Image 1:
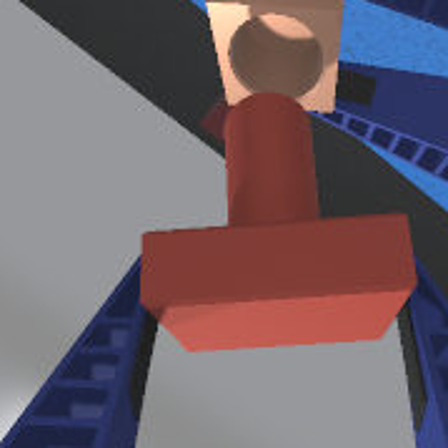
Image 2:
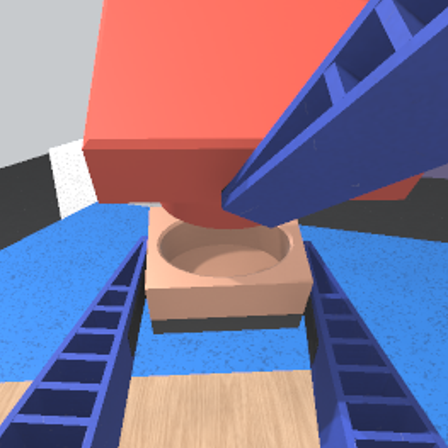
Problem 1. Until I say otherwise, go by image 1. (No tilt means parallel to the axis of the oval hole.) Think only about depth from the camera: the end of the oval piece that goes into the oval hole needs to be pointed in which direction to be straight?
Toward the camera
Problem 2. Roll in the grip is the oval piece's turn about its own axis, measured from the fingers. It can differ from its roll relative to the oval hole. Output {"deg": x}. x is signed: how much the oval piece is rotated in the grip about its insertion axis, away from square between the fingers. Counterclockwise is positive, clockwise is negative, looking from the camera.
{"deg": 2}
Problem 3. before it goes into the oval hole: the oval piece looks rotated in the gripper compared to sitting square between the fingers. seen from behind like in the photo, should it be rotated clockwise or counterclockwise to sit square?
clockwise
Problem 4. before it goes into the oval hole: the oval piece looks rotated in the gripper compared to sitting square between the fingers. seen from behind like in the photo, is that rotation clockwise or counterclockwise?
counterclockwise
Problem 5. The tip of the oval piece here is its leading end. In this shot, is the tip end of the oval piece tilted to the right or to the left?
It's tilted to the left.
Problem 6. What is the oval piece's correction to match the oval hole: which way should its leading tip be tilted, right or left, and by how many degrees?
Right, 11 degrees
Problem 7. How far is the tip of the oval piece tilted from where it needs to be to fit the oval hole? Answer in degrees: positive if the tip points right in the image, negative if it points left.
-11°
